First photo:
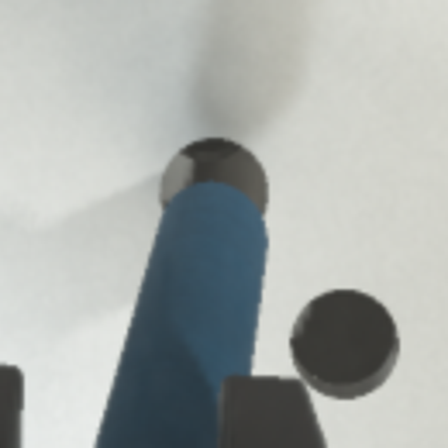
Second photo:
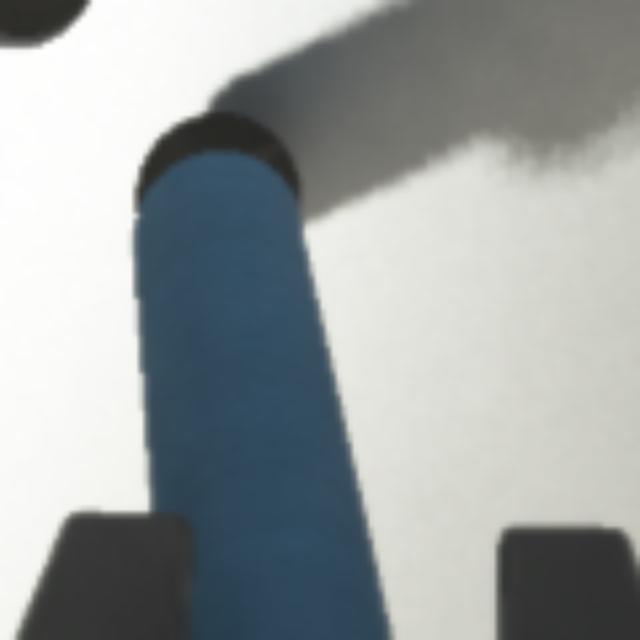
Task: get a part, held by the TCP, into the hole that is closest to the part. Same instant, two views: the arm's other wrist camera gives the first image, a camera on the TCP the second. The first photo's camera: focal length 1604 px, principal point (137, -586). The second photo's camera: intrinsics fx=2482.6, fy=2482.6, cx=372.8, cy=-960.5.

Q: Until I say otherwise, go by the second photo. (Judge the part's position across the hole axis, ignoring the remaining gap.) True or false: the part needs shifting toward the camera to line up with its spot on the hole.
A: False
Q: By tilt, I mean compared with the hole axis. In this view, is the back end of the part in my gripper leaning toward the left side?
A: No
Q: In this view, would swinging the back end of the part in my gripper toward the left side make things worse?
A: No
